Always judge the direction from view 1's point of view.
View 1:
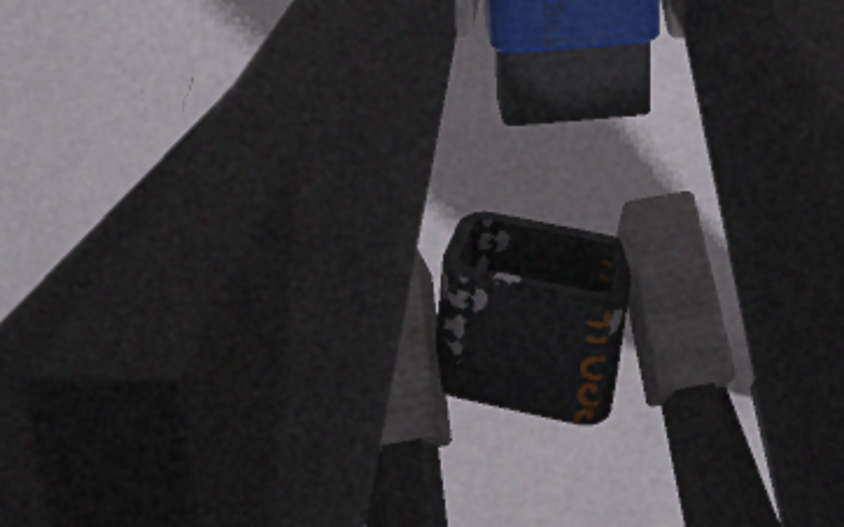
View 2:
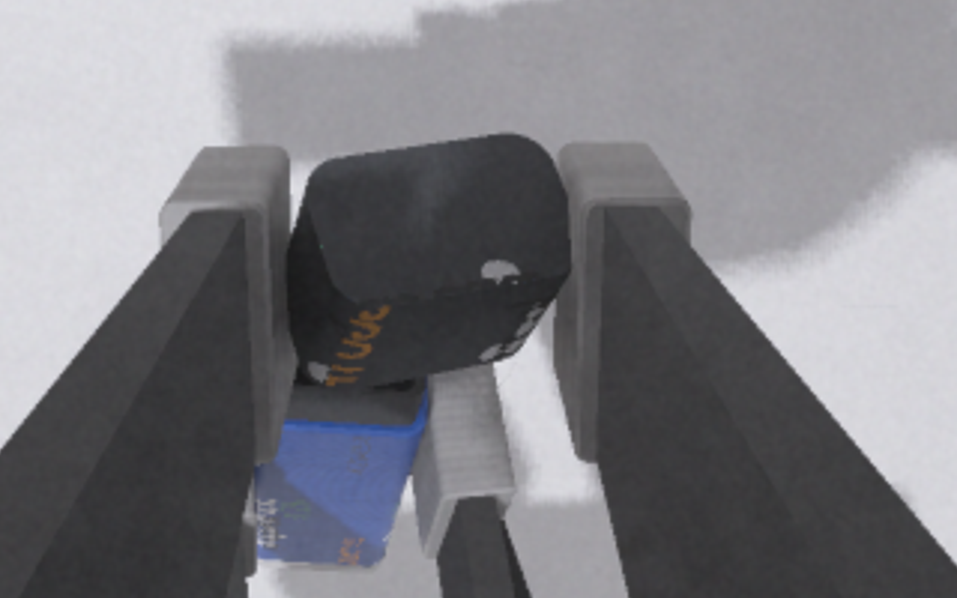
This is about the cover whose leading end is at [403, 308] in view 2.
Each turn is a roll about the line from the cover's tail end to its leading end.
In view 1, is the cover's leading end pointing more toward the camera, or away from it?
toward
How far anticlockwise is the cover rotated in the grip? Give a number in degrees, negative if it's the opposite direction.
-17
